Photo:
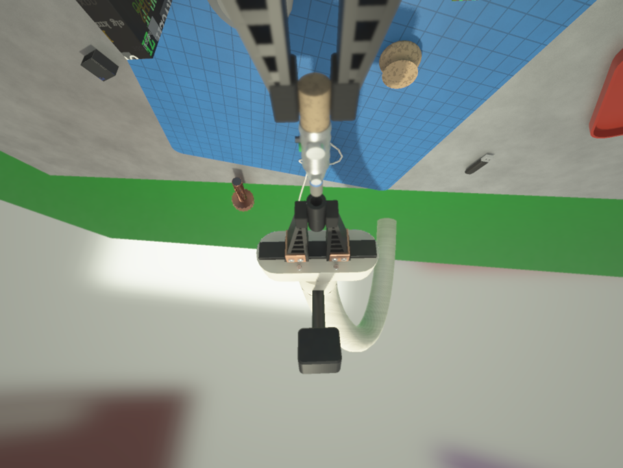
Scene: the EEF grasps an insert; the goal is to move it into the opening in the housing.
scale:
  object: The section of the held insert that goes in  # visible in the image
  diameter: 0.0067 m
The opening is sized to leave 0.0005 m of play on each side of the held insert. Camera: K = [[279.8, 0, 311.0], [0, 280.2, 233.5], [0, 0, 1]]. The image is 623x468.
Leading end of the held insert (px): (316, 191)
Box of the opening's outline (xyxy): [310, 195, 322, 206]
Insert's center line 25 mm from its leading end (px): (315, 162)
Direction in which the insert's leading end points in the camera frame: [0.03, 0.40, 0.92]
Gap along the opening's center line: 23 mm
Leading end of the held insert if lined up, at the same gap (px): (315, 179)
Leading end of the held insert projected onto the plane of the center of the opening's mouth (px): (316, 211)

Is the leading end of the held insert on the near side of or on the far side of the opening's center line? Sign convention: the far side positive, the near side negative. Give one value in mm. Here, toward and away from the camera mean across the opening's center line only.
-7

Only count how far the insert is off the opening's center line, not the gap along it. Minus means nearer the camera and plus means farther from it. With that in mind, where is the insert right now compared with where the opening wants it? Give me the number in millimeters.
-7 mm
